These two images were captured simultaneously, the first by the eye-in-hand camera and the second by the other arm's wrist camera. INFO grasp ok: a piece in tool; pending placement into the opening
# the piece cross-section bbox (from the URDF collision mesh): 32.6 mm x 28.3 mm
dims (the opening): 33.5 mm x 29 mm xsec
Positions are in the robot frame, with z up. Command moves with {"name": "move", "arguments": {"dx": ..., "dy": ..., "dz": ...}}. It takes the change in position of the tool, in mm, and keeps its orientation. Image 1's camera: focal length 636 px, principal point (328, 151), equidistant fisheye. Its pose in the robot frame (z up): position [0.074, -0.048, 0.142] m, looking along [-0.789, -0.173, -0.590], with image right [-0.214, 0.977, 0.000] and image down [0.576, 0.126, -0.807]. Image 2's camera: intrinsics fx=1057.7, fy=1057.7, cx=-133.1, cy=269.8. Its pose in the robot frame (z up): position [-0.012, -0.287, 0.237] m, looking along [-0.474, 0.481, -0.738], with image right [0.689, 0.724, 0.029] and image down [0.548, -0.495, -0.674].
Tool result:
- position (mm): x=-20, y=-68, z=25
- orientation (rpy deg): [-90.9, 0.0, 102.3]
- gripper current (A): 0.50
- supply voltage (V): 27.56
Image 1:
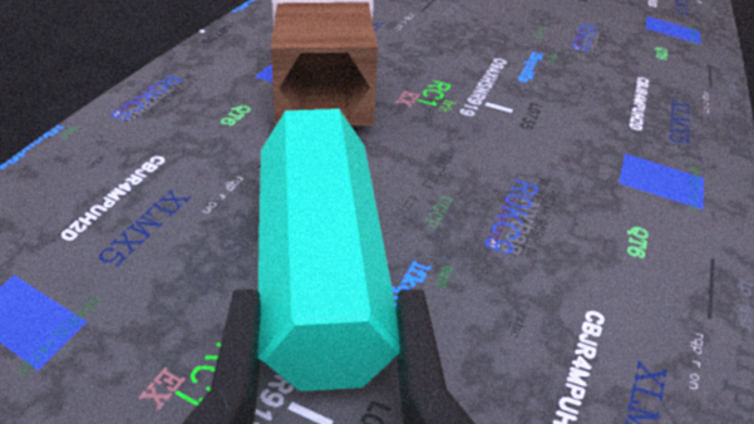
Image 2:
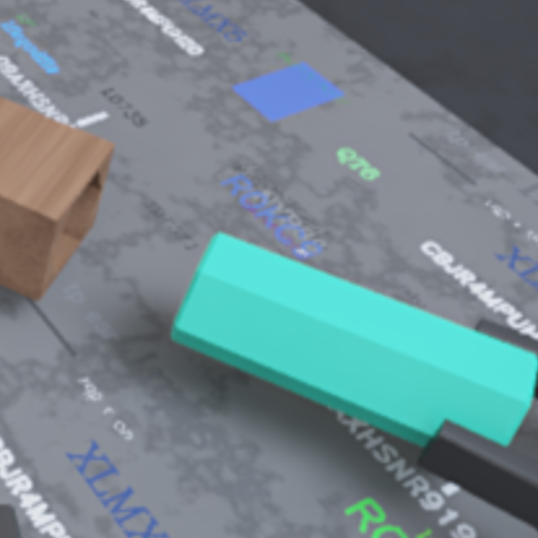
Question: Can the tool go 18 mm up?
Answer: {"name": "move", "arguments": {"dx": 0, "dy": 0, "dz": 18}}
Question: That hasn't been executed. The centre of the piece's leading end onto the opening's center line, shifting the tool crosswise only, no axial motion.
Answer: {"name": "move", "arguments": {"dx": -1, "dy": 4, "dz": 0}}
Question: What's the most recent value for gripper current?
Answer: 0.50 A
